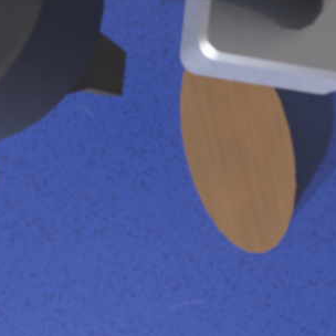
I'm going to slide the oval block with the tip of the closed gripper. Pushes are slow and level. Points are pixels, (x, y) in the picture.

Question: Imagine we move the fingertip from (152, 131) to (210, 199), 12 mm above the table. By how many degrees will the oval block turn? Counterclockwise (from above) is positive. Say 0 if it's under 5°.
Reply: 14
